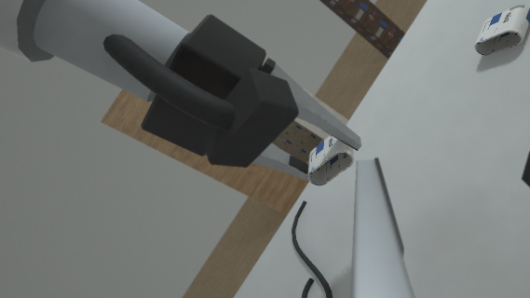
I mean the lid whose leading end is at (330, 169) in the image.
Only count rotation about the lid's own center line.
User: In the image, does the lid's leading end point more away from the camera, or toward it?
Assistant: toward
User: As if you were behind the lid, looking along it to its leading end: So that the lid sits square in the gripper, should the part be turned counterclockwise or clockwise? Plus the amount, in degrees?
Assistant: 7 deg clockwise
